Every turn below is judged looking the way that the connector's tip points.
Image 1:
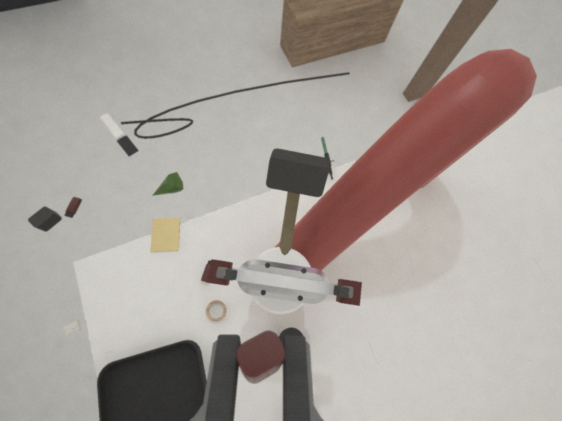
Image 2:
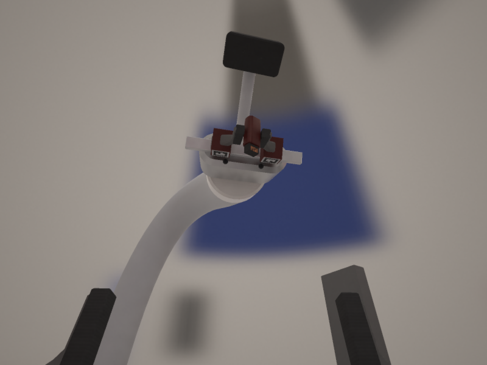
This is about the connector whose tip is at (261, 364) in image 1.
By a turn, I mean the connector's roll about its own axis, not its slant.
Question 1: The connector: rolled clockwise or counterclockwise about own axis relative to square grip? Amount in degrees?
Counterclockwise, 28 degrees
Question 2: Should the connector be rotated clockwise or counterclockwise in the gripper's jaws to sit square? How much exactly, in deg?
Clockwise, 28 degrees
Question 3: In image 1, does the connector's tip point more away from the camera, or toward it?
Away
